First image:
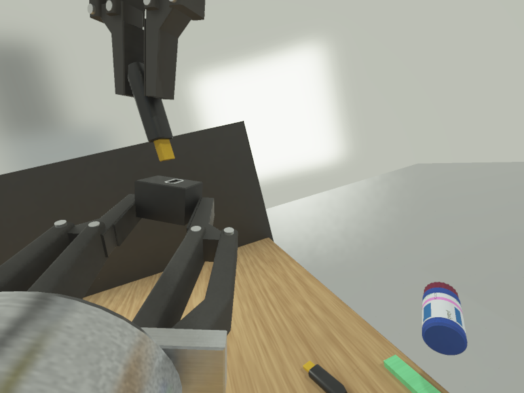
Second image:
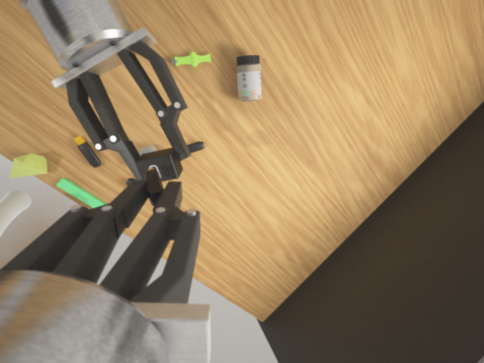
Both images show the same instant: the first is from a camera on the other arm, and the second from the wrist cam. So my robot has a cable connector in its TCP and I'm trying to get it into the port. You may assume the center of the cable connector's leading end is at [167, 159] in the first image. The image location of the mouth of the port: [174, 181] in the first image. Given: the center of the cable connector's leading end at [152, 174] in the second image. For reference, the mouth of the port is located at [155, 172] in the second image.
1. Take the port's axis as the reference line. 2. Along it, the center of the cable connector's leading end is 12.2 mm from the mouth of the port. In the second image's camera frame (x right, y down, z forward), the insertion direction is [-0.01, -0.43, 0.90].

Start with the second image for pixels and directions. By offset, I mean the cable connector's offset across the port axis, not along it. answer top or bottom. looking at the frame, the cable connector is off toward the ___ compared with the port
top
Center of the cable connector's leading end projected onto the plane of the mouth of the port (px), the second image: [156, 168]
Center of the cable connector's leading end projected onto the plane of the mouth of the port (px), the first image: [167, 181]
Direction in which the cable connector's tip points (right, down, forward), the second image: [-0.36, -0.34, 0.87]
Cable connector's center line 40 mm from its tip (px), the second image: [156, 193]
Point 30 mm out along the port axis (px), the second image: [142, 189]

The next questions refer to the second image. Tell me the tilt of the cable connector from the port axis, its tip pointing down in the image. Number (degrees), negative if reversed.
4.2
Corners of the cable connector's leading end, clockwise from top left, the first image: [159, 161], [165, 159], [175, 158], [169, 160]

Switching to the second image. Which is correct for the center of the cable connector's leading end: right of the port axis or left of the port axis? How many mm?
Right, 2.0 mm

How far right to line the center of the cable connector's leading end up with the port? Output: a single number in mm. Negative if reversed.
-2.0

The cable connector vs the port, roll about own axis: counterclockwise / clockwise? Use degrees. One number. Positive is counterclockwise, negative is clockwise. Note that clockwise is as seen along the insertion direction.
-0.9
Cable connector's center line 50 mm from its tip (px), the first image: [138, 67]
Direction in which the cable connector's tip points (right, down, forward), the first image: [0.26, 0.95, 0.15]
